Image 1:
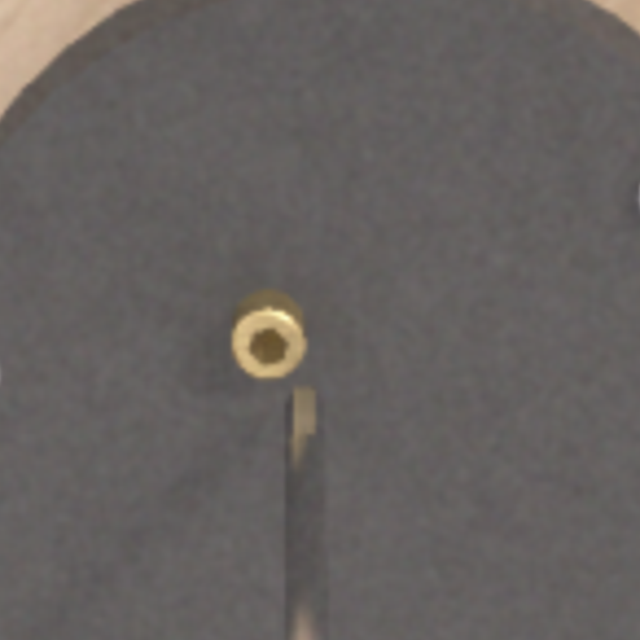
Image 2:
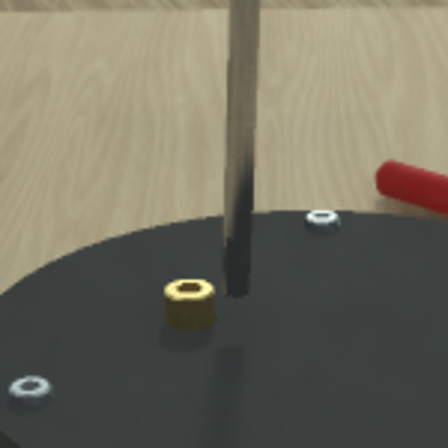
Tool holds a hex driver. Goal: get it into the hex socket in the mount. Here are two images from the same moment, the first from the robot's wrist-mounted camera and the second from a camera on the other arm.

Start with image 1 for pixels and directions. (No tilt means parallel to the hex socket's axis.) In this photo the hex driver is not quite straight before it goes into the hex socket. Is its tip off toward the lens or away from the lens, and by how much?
Toward the lens, 4°

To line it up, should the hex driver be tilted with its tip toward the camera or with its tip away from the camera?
Tilt it 4° with its tip away from the camera.

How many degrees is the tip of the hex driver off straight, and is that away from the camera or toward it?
4°, toward the camera

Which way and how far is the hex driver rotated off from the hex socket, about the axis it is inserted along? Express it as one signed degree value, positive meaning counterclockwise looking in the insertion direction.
-14°

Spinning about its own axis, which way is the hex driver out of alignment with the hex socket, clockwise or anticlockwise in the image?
It's out clockwise.

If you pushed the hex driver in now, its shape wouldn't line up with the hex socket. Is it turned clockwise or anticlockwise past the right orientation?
It's turned clockwise past it.

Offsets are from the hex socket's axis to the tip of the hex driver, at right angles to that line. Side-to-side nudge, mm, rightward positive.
-4.1 mm

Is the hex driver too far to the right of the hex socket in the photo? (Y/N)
Y

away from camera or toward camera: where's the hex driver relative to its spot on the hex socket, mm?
away from camera, 6.4 mm

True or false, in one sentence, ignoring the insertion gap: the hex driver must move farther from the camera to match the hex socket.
False, it must not move farther from the camera.

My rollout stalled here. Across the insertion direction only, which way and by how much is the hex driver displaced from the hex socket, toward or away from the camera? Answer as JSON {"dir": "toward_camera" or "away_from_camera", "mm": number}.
{"dir": "away_from_camera", "mm": 6.4}
